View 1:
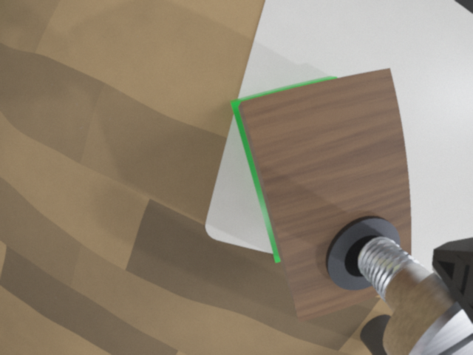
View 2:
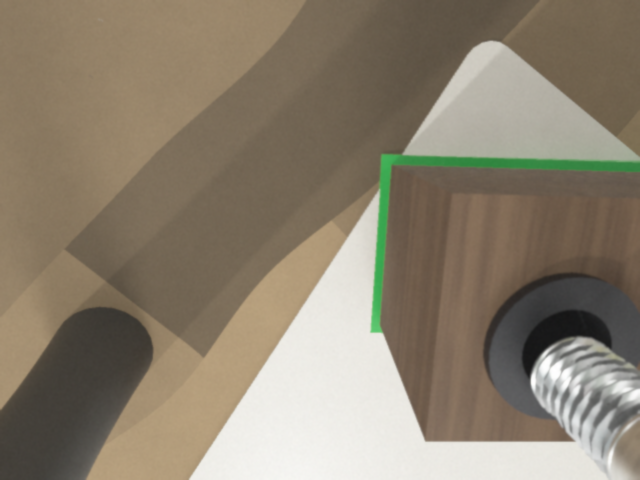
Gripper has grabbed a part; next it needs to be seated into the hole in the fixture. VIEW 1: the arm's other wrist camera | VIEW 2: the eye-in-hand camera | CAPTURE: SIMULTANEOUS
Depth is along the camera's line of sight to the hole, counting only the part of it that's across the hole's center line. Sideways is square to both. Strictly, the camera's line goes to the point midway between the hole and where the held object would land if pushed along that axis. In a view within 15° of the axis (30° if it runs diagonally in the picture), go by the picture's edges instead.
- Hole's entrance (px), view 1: (366, 256)
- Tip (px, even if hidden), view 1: (376, 255)
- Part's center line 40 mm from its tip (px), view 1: (441, 324)
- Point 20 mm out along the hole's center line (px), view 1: (392, 287)
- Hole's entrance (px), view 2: (566, 351)
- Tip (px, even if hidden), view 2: (569, 372)
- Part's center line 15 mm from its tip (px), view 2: (628, 425)
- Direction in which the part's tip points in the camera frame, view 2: [-0.08, -0.26, 0.96]
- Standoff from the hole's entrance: 2 mm
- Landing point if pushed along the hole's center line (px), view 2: (563, 367)
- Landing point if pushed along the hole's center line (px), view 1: (374, 253)

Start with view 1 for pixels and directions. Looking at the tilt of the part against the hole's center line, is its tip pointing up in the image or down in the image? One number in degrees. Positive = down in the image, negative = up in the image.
+1.1

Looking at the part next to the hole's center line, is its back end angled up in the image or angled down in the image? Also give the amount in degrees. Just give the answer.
Up, 1.1°

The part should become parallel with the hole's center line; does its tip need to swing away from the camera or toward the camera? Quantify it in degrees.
Toward, 1.7°

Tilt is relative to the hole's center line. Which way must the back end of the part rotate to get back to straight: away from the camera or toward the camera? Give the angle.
Away from the camera, 1.7°

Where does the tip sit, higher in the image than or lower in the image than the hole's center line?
Higher

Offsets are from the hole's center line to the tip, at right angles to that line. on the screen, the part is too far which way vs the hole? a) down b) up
b

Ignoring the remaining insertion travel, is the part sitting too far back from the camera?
Yes.

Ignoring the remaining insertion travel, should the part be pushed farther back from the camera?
No.
